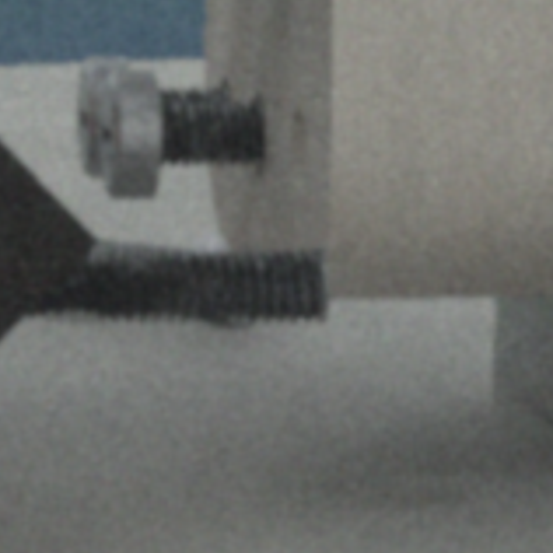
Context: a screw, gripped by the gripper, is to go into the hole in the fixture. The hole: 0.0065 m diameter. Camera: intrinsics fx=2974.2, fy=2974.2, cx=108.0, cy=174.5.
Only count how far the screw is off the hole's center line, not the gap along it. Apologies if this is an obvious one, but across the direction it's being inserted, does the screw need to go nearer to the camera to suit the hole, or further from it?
further
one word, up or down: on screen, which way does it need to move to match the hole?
up
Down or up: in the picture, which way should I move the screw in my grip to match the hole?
up
